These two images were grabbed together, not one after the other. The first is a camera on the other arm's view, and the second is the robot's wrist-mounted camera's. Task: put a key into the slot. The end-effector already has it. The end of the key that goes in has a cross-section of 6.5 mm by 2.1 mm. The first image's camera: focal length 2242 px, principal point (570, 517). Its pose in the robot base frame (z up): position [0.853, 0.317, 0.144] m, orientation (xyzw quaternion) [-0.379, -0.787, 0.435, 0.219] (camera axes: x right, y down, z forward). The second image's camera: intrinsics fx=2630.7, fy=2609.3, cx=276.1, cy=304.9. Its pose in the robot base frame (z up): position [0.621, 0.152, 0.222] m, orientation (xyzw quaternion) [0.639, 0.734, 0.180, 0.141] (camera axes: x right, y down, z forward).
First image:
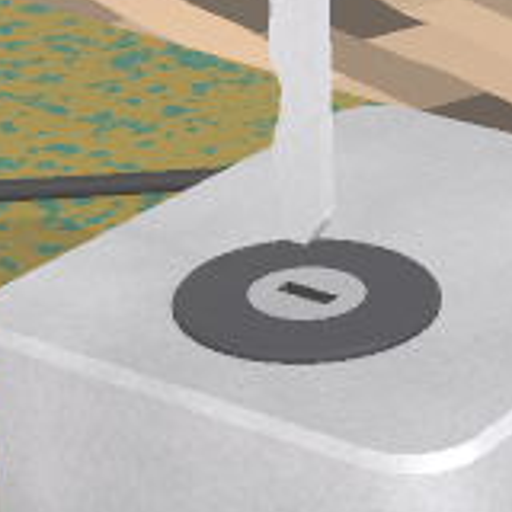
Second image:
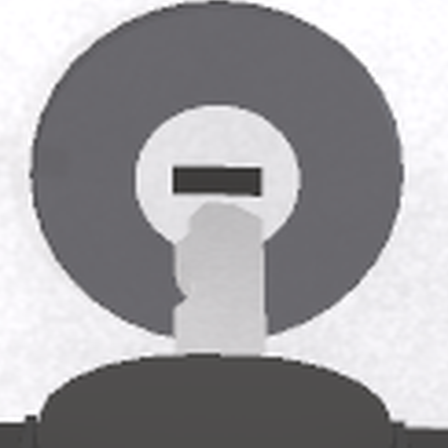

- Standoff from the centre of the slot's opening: 6.3 mm
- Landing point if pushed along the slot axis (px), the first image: (306, 293)
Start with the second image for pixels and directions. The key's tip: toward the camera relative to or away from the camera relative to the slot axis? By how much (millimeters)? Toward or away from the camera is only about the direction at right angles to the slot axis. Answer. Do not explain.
Away, 0.1 mm
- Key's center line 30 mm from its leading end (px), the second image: (215, 391)
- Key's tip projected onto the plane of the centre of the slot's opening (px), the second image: (217, 182)
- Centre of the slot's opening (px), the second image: (217, 180)
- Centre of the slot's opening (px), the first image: (307, 293)
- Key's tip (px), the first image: (303, 239)
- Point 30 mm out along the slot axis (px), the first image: (293, 18)
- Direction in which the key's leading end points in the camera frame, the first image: [-0.03, 0.87, 0.49]
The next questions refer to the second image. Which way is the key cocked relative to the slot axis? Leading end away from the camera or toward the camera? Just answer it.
Away
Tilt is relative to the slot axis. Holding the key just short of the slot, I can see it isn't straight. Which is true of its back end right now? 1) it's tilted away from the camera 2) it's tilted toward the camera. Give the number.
2
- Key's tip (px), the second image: (218, 216)
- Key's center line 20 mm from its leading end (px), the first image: (298, 53)
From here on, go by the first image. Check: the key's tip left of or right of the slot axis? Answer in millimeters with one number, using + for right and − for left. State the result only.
-0.1
